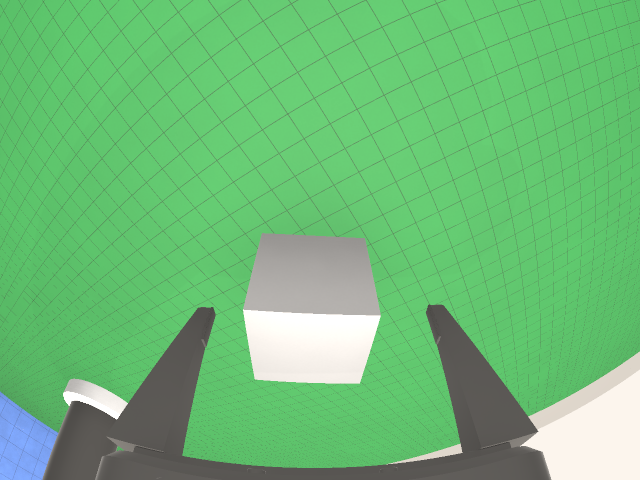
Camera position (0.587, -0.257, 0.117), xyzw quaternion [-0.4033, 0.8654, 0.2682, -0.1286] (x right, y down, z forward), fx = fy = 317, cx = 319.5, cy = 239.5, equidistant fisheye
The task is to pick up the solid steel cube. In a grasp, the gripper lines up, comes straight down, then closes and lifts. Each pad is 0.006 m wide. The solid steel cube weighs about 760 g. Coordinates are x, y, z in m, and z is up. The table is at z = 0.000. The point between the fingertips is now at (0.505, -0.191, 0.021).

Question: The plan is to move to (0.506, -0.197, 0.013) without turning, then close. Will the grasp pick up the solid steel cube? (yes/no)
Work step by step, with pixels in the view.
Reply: Open fingertips: (225, 293) and (433, 290)
Their height above the table: 0.013 m
Way in: clear.
The fingers overlap it by 0.033 m from their tips.
Width at the pads: 0.045 m
Once gripped, the pads press on it head-on.
Weight: about 760 g
Center of mass: (310, 309), 0.001 m horizontally from the middle of where it's gripped
The pads can hold that.
Answer: yes
